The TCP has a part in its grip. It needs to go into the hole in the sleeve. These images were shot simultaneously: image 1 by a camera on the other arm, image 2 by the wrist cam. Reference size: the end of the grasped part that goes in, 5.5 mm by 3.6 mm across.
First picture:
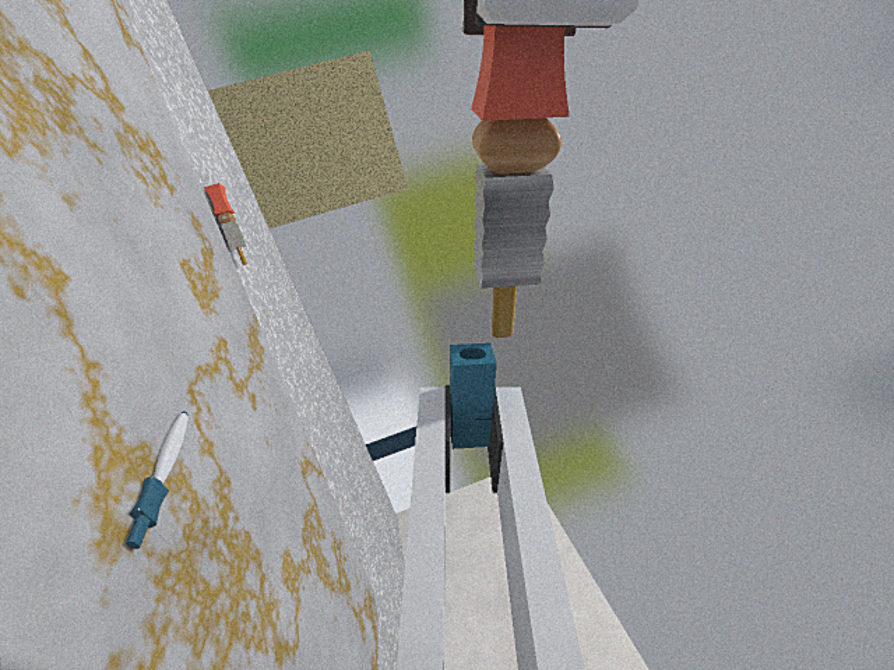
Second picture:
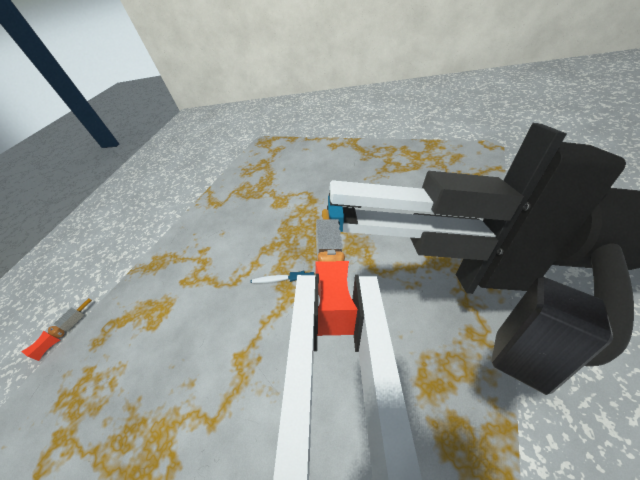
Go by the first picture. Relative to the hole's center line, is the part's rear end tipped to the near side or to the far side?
near side

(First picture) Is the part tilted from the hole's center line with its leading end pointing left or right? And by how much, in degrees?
right, 1.4 degrees

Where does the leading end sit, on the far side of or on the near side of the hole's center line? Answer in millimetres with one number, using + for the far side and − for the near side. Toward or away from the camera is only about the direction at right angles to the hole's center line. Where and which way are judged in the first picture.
8

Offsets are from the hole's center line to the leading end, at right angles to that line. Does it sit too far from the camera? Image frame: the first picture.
Yes.

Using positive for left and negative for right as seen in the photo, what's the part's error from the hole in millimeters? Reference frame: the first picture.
-7 mm

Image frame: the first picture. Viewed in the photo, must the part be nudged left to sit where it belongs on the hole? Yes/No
Yes

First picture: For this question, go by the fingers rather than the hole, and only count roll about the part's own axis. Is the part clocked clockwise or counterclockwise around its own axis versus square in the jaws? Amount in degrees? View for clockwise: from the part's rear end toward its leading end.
clockwise, 0.1 degrees

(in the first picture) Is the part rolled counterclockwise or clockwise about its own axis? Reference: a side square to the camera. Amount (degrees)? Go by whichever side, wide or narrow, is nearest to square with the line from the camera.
counterclockwise, 13.5 degrees
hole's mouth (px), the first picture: (472, 353)
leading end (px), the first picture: (501, 333)
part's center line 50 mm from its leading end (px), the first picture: (517, 103)
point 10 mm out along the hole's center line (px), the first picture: (474, 317)
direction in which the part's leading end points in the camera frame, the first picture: [0.03, 0.80, 0.60]
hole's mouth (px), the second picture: (336, 224)
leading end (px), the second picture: (325, 213)
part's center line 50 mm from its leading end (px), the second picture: (331, 276)
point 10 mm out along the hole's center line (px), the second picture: (337, 234)
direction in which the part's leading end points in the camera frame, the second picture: [-0.04, -0.61, 0.79]
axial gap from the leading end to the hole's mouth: 1 mm
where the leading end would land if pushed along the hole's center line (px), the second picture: (325, 212)
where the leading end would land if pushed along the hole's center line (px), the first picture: (501, 336)

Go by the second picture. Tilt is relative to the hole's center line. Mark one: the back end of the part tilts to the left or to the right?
right

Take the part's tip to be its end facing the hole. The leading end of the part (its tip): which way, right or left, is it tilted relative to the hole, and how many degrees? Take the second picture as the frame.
Left, 2.2°
